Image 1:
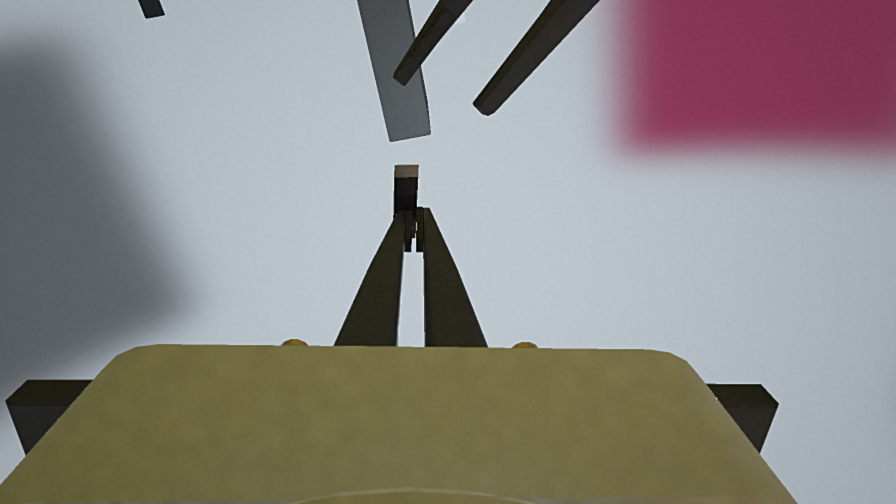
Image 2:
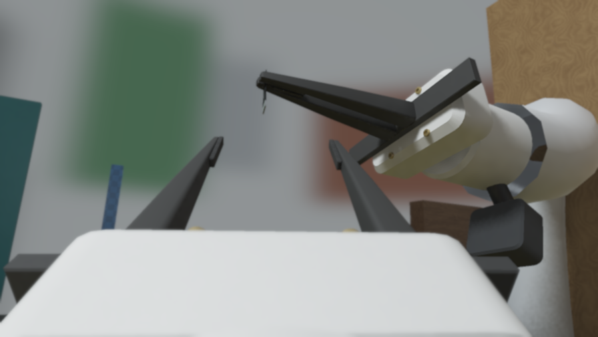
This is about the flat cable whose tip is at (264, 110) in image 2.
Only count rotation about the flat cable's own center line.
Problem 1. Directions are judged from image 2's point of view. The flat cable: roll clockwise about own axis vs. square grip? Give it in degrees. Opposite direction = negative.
-12
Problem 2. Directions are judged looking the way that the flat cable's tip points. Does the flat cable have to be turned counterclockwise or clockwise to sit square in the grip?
counterclockwise
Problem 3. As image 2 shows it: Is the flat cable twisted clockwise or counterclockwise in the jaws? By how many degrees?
counterclockwise, 12°
